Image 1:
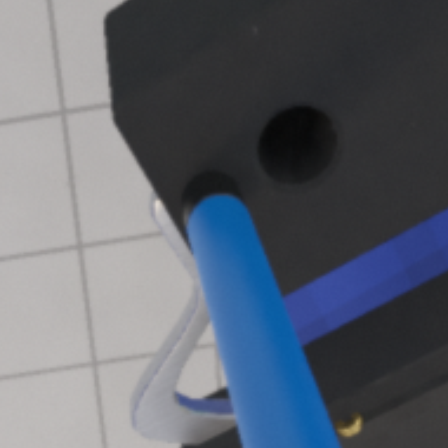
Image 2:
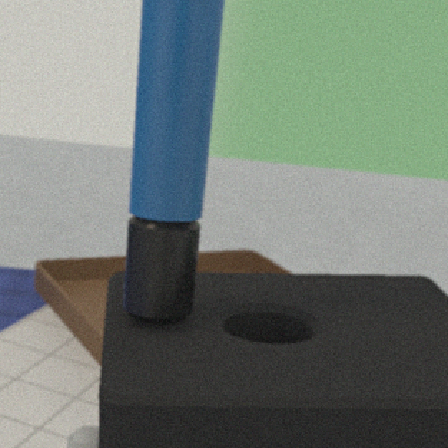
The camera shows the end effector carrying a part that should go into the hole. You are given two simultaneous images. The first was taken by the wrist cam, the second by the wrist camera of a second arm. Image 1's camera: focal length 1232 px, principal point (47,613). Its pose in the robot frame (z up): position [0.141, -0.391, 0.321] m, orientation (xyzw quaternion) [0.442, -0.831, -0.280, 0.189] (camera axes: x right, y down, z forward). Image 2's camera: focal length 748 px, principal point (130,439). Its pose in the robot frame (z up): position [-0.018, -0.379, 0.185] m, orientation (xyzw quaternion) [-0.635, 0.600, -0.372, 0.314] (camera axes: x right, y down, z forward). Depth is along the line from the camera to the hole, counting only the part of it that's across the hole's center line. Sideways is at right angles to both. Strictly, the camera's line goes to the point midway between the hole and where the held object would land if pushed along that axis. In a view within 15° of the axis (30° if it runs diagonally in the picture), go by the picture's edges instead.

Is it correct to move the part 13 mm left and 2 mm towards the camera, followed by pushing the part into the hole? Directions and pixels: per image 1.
No. That move goes the wrong way. Swing the part's back end 2.1 deg left and 5.1 deg away from the camera, pivoting on its leading end. Move the part 13 mm right and 2 mm towards the camera. Then push it straight in.
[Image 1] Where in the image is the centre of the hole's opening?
(298,148)
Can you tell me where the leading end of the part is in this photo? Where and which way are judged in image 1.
(210,198)
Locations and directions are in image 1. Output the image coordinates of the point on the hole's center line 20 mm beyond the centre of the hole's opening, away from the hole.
(321,208)
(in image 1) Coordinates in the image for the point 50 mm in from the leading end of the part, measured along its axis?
(256,343)
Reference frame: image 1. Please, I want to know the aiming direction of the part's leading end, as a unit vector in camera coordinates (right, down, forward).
[0.00, -0.59, 0.81]
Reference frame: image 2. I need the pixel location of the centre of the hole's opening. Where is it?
(268,322)
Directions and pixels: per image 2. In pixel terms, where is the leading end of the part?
(156,315)
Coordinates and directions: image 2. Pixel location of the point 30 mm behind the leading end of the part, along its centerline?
(180,35)
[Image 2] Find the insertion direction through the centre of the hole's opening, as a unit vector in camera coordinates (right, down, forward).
[-0.01, 0.85, 0.52]
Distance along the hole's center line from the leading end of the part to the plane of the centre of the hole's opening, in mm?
0 mm
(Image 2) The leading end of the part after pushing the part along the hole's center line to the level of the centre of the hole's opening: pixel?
(156,319)
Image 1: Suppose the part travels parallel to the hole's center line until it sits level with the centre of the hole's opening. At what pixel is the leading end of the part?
(209,197)
